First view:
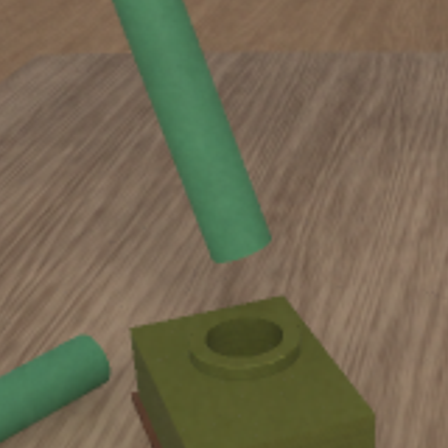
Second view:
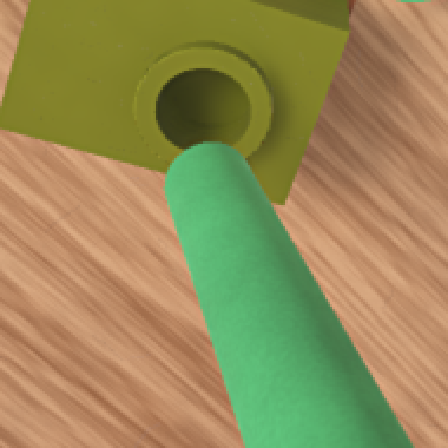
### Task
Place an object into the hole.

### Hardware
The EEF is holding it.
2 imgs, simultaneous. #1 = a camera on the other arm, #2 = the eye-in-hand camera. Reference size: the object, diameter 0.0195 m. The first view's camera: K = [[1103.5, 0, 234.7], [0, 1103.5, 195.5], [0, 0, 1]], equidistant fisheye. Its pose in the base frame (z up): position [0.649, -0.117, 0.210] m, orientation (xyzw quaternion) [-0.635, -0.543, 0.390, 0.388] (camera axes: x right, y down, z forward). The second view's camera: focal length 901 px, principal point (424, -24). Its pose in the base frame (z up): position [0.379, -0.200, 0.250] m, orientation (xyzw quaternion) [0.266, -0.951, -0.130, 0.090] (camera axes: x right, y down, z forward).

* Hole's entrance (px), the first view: (244, 336)
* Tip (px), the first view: (241, 248)
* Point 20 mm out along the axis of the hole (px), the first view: (239, 280)
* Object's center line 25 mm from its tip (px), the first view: (213, 173)
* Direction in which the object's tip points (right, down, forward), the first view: [0.34, 0.91, 0.23]
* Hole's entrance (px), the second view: (203, 111)
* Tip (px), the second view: (208, 182)
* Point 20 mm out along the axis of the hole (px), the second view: (192, 149)
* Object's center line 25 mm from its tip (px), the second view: (227, 227)
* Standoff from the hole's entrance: 2.75 cm
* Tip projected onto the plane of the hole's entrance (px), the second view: (221, 128)
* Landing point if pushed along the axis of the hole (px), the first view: (248, 326)

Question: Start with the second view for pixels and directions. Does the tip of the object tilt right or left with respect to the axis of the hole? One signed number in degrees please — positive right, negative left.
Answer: -14

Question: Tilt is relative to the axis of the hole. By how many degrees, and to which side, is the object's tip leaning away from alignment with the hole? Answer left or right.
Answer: 14 degrees, left

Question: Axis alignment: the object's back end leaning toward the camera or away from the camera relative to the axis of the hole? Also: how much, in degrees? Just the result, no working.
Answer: 12° toward

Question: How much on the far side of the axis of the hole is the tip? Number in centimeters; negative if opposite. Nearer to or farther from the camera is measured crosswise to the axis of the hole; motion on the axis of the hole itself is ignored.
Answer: +0.34

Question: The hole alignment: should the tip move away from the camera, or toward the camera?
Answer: Toward

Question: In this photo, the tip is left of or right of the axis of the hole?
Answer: Right

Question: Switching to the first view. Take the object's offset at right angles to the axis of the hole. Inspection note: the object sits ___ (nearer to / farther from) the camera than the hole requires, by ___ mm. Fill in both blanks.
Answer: Farther from, 6.3 mm
